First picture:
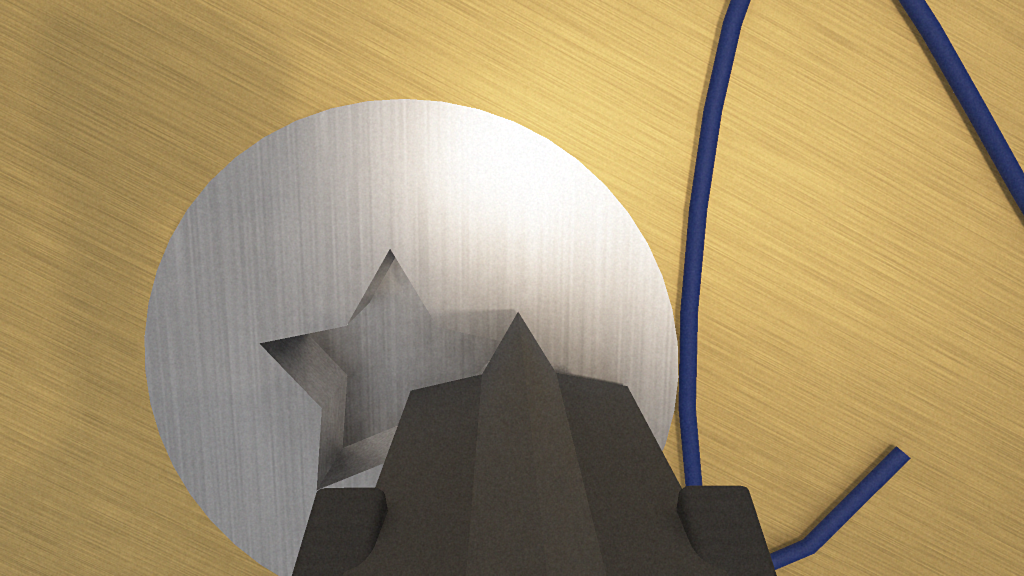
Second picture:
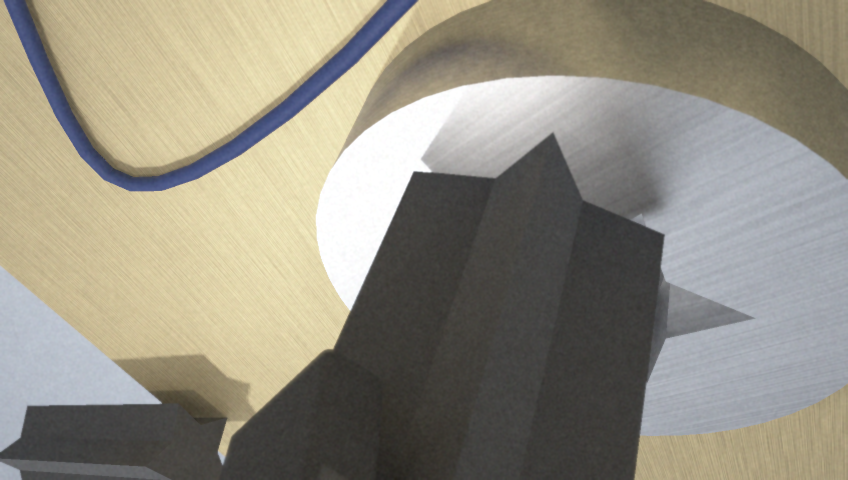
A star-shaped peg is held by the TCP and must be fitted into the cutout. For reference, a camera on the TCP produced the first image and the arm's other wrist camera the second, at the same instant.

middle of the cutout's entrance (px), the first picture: [393, 386]
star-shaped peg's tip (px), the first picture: [519, 421]
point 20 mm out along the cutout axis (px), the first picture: [371, 426]
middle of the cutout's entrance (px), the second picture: [598, 306]
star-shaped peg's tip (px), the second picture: [529, 228]
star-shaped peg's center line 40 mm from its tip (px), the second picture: [465, 454]
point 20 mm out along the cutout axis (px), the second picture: [583, 404]
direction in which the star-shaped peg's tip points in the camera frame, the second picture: [0.29, -0.73, 0.62]
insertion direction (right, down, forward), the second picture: [0.26, -0.75, 0.61]
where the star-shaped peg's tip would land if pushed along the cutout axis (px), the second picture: [531, 219]
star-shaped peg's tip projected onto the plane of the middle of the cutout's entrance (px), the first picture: [519, 417]

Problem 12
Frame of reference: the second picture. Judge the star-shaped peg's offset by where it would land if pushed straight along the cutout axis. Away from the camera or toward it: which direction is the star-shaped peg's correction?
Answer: Away from the camera.

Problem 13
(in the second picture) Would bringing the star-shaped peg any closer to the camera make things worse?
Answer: Yes

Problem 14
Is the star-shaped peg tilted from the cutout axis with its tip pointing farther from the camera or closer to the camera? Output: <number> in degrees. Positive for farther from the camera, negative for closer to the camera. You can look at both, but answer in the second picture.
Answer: 1

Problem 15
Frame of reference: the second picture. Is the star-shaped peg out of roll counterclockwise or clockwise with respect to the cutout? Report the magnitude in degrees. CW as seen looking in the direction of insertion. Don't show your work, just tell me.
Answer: counterclockwise, 1 degree

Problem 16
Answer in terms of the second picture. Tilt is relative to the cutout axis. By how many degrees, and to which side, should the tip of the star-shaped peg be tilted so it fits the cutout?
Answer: 2° to the left

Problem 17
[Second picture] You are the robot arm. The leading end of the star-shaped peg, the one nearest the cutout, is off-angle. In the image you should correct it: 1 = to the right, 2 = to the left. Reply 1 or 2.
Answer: 2
